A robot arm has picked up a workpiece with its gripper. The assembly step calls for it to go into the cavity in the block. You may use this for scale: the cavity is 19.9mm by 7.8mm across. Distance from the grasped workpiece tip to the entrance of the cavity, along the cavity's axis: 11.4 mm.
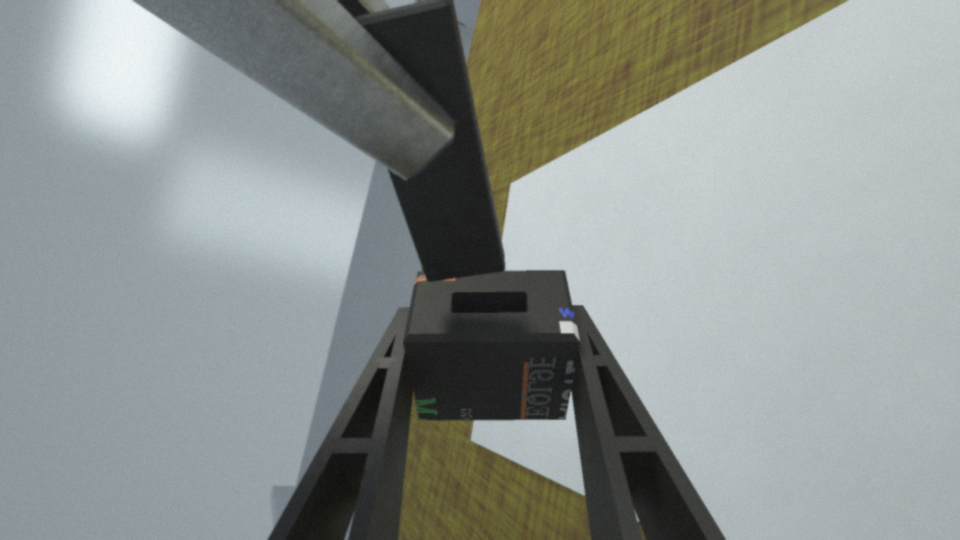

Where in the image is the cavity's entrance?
(489, 302)

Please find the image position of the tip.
(466, 269)

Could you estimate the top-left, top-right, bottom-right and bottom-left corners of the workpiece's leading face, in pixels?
(432, 268), (502, 257), (502, 271), (430, 282)

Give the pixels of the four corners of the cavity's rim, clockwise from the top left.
(451, 292), (526, 291), (528, 312), (449, 313)

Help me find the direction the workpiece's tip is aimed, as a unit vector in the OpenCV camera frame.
[0.19, 0.77, 0.61]

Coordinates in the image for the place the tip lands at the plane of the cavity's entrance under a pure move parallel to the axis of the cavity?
(468, 303)

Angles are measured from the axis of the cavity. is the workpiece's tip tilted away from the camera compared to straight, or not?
no

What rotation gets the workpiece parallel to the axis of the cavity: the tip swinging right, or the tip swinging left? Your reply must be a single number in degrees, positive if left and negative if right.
10

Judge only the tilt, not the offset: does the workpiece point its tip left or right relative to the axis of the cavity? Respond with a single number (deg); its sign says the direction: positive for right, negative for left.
10

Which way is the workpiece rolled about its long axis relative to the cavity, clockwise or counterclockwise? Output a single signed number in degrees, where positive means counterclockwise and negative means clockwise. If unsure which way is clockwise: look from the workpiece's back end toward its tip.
0

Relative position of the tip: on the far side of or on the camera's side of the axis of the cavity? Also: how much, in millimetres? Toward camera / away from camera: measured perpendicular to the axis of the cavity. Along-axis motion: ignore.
0 mm

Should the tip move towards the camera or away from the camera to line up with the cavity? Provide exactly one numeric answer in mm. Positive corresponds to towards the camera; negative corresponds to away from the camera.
0

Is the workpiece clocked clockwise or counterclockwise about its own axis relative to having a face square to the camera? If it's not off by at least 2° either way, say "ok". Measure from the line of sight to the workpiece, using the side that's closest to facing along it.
clockwise
